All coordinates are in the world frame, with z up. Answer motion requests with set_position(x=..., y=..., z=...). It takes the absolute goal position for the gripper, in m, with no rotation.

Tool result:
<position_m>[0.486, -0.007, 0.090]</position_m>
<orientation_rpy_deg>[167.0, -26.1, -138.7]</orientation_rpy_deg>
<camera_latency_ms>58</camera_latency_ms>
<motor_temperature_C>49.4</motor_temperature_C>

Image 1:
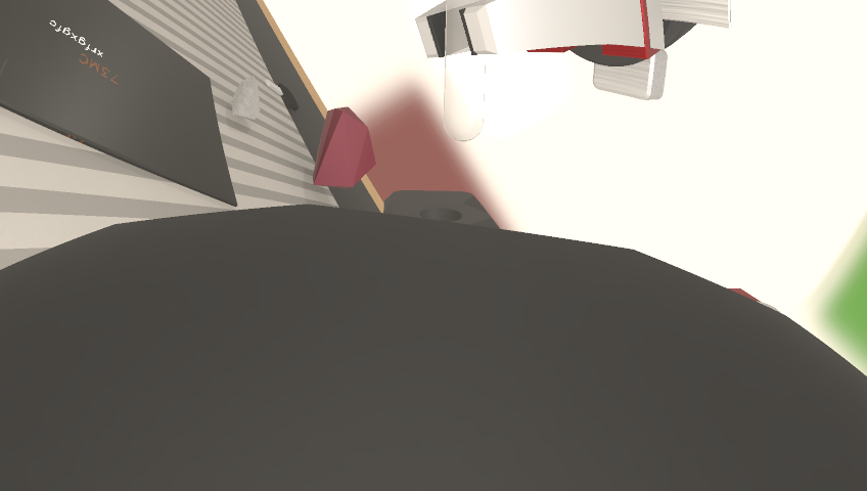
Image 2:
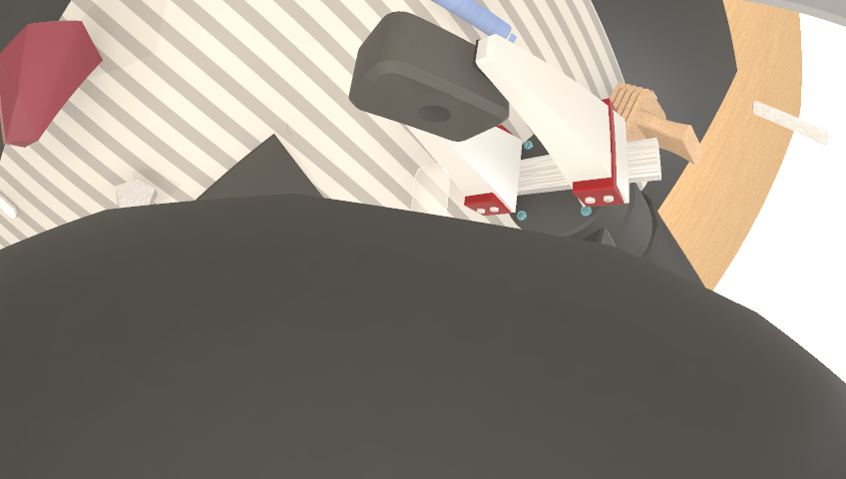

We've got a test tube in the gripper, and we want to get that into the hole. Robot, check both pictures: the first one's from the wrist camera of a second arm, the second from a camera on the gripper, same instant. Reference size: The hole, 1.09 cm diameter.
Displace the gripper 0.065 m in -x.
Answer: set_position(x=0.421, y=-0.007, z=0.090)
